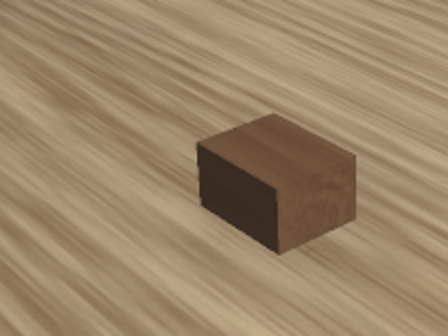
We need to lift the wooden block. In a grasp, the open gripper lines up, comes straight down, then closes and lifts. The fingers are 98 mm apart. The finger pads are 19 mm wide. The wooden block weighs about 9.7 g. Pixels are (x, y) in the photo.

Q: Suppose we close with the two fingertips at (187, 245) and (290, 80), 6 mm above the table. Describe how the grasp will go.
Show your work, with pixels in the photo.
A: Way in: clear.
The fingers overlap it by 13 mm from their tips.
They meet a corner or a slope.
That's too steep for friction to hold.
Answer: It slips out as the fingers close.
